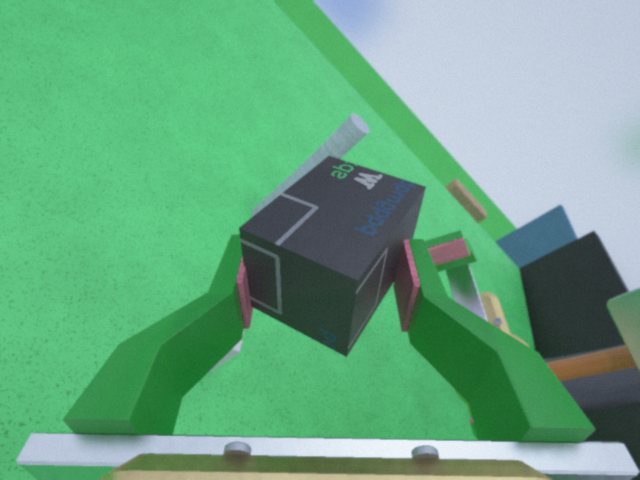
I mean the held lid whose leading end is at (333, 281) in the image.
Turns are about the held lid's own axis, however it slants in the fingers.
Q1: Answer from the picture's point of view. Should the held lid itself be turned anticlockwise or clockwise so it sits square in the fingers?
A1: anticlockwise

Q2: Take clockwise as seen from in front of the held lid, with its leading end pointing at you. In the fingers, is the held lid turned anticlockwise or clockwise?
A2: anticlockwise

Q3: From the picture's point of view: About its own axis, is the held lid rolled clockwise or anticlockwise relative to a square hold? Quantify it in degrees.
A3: clockwise, 30°

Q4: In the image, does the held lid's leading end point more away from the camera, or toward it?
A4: away

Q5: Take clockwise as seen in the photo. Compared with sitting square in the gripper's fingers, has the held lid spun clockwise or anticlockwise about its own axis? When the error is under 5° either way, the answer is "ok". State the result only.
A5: clockwise
